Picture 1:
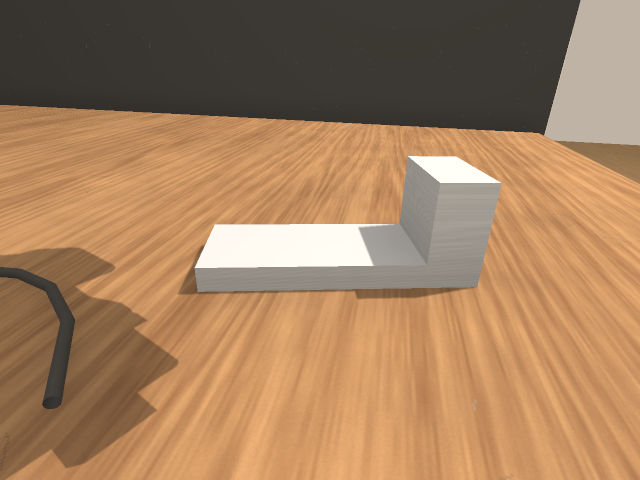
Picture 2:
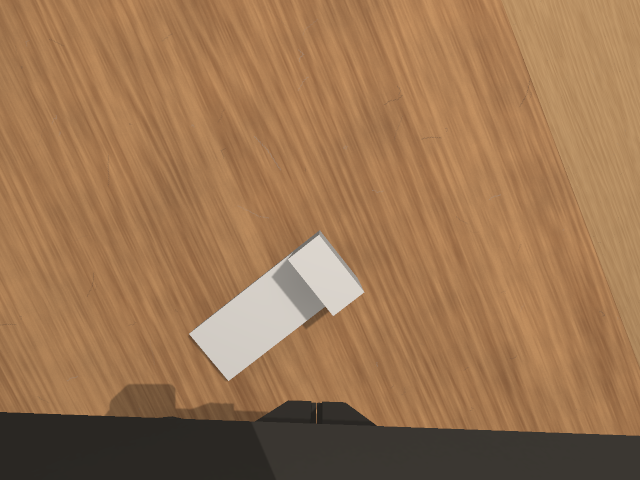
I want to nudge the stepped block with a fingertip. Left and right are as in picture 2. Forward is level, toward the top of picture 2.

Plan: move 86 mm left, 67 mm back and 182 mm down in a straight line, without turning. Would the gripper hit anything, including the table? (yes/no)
yes
